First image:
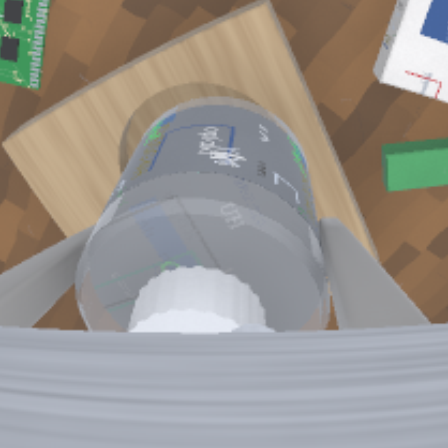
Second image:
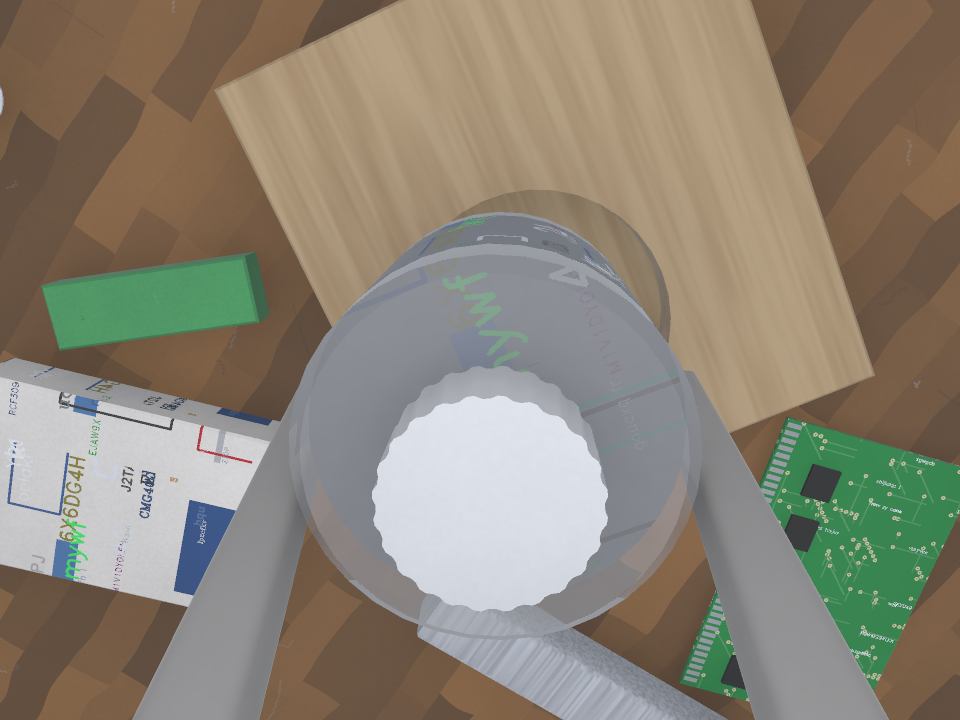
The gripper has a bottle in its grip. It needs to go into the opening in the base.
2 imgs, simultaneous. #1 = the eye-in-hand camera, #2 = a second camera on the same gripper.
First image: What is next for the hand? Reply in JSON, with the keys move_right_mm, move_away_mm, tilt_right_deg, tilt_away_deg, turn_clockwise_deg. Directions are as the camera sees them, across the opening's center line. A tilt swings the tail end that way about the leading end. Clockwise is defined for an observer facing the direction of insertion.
{"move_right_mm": -6.7, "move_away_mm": 3.9, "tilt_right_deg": -1, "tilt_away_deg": 1, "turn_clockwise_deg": 0}
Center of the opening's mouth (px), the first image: (202, 166)
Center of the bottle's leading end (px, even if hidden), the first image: (220, 178)
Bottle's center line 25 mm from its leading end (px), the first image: (213, 222)
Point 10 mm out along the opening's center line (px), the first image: (197, 181)
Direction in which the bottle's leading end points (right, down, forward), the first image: [-0.10, -0.53, 0.84]
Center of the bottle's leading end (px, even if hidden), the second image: (502, 346)
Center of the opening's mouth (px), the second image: (536, 326)
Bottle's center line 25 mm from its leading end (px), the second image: (499, 382)
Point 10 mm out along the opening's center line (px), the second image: (538, 336)
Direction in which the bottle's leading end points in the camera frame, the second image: [0.04, -0.27, 0.96]
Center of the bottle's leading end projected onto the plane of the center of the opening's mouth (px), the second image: (501, 333)
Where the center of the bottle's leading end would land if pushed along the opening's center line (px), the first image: (224, 161)
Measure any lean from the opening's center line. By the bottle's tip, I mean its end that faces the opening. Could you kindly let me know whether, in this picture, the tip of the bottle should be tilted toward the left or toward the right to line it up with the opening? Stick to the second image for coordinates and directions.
The tip should be tilted toward the left.
